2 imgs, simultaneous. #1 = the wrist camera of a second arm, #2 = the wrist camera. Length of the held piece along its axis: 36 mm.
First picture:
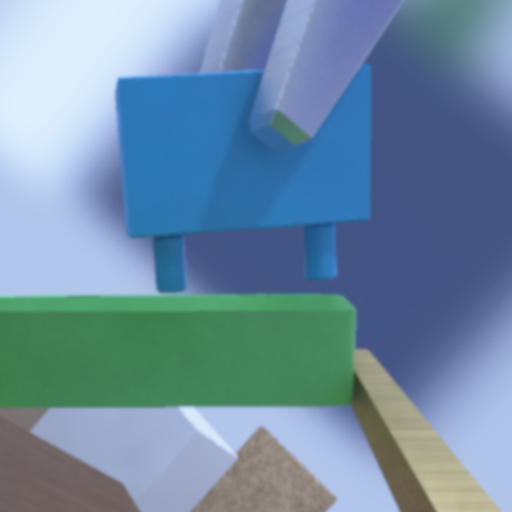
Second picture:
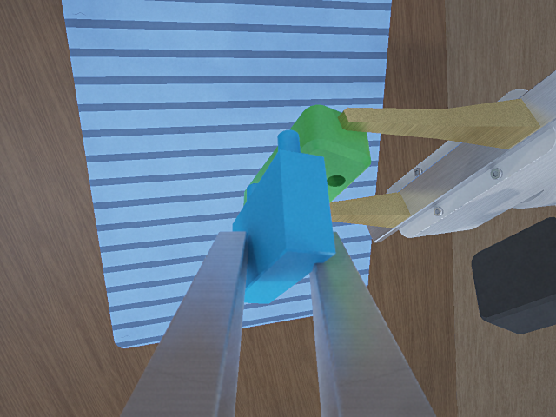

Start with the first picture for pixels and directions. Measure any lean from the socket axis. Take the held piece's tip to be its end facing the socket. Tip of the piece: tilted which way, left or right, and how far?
3° to the right

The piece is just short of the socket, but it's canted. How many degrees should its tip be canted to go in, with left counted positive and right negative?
+3°

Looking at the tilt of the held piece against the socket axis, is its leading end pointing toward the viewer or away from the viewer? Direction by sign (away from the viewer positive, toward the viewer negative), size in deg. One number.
+6

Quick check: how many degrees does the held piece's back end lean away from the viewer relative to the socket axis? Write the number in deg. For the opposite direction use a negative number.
-6

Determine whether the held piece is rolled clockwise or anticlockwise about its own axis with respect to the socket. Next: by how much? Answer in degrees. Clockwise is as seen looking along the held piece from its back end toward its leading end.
anticlockwise, 6 degrees

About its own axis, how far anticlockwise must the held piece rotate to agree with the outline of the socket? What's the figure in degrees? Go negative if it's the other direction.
-6

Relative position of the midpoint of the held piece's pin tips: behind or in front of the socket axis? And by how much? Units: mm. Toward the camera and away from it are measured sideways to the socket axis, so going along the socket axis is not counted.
behind, 24.2 mm

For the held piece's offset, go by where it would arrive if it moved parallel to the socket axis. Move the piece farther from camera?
No

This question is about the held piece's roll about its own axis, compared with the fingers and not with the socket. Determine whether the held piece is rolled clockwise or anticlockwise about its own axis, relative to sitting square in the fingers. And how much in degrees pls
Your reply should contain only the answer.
clockwise, 21 degrees

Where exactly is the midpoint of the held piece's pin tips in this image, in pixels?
(246, 285)

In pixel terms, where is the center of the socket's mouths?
(173, 295)

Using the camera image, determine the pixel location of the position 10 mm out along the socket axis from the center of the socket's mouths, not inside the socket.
(173, 228)

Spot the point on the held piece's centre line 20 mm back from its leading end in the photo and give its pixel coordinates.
(242, 173)

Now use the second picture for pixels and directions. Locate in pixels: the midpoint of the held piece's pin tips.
(270, 163)

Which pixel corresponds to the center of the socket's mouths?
(313, 203)

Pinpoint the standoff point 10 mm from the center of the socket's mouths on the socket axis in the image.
(314, 228)

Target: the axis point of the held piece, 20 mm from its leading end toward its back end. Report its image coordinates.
(273, 225)

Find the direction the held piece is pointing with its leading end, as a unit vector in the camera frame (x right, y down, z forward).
[-0.05, -0.89, 0.45]

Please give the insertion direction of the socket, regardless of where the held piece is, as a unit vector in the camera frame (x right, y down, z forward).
[0.01, -0.84, 0.55]

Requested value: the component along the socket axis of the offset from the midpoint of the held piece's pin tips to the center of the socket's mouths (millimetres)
1.5 mm

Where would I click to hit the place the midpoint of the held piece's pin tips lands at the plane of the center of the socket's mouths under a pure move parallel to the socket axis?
(270, 159)

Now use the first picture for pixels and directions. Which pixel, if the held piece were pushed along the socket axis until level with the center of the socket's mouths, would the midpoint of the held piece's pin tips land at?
(246, 293)

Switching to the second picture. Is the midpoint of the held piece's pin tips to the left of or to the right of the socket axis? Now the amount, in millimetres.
left, 13.5 mm

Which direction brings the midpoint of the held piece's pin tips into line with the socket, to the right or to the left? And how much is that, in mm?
right, 13.5 mm
